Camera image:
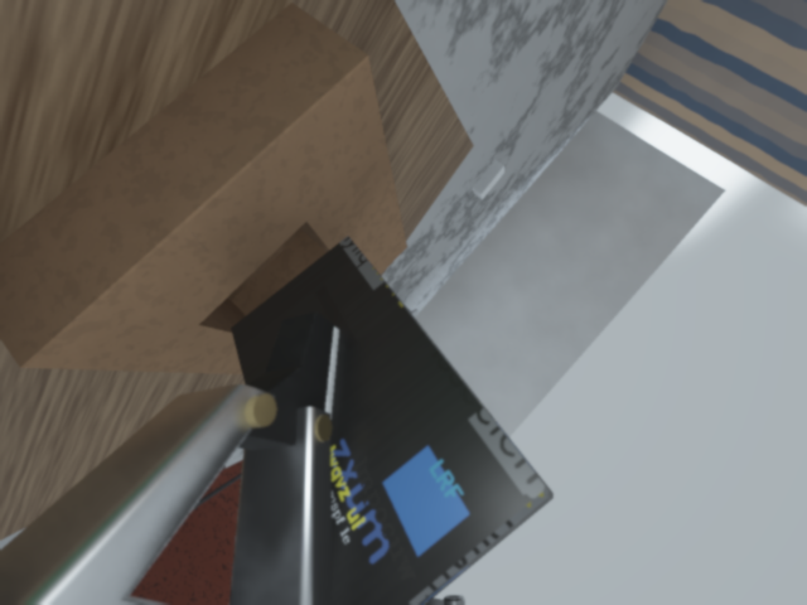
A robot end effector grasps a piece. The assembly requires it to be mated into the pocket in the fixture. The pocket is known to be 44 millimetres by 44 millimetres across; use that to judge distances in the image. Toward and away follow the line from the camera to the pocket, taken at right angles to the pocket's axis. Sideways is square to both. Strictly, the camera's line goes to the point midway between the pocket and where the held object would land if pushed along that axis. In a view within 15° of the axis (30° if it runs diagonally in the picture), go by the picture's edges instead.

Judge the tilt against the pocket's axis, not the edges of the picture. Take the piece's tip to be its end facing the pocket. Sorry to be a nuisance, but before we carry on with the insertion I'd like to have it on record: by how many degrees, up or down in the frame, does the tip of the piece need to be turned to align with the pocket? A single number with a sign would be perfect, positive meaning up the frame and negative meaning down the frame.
-13°

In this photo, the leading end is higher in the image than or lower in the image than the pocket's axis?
Higher

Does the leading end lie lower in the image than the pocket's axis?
No

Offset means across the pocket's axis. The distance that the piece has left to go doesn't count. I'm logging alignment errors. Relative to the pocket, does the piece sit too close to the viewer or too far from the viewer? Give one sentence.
It sits too close to the viewer.

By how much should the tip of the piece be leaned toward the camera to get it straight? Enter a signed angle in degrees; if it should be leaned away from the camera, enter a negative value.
23°

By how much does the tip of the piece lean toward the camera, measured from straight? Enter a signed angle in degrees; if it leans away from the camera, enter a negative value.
-23°

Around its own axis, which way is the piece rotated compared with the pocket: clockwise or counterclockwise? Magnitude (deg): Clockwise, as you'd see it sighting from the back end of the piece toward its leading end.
2 degrees counterclockwise

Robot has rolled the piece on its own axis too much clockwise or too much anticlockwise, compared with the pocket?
anticlockwise

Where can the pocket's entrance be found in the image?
(285, 290)

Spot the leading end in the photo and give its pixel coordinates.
(330, 313)

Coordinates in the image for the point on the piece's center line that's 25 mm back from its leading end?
(360, 367)

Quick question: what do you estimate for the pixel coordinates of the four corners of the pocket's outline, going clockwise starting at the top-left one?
(198, 324), (306, 221), (344, 267), (270, 341)

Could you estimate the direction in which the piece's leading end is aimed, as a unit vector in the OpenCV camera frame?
[-0.51, -0.61, 0.61]

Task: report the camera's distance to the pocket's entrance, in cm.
12.9 cm

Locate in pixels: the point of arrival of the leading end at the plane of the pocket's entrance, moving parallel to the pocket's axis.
(290, 274)
